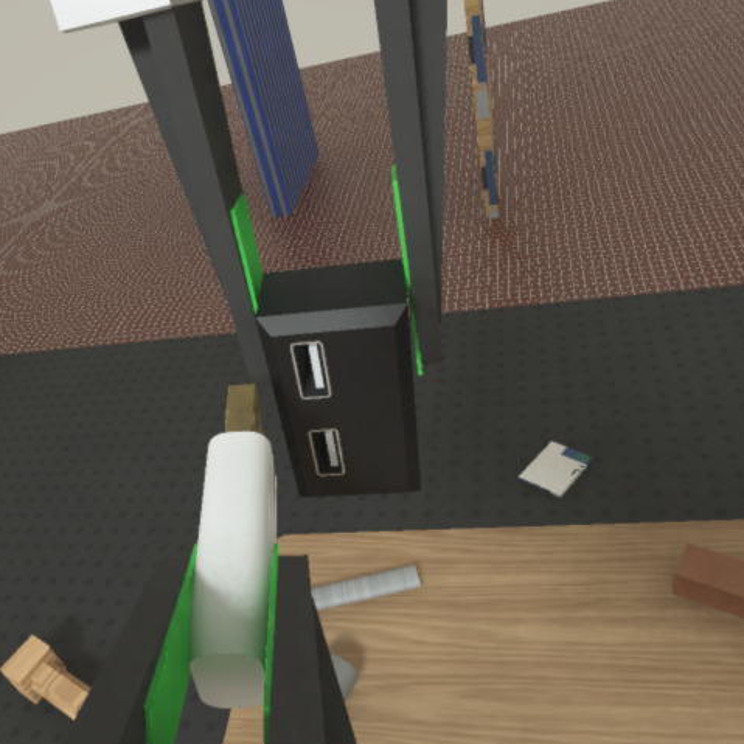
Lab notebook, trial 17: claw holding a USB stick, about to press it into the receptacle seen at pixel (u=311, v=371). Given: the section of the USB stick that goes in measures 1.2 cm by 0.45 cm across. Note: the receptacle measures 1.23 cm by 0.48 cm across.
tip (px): [246, 410]
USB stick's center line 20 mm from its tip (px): [240, 503]
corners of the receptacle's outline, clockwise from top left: [292, 345], [320, 342], [329, 395], [303, 397]
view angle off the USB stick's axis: 44 degrees
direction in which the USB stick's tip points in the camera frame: [0.01, -0.67, 0.74]
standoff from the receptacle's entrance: 9 mm
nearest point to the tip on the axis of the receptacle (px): [308, 408]
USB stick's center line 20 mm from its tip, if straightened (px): [231, 504]
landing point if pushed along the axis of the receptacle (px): [252, 373]
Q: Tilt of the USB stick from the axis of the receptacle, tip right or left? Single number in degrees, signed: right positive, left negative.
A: -4
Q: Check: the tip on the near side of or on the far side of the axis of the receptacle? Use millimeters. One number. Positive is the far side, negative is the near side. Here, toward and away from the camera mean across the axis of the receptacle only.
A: 2
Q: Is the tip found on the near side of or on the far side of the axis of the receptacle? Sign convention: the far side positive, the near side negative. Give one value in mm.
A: 2
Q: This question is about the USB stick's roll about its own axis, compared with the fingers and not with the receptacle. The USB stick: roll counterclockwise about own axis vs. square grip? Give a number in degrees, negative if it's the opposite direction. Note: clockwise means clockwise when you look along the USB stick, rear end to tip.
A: 4
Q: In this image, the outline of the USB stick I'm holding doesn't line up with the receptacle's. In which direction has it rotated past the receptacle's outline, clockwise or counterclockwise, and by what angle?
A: Clockwise, 5°.
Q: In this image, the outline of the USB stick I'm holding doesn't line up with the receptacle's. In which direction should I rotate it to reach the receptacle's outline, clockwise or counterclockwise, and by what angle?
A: Counterclockwise, 5°.
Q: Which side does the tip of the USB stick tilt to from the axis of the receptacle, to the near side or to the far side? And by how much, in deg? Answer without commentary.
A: 1 degree to the far side
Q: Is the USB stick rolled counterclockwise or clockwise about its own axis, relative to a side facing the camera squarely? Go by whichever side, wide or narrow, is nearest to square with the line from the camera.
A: counterclockwise
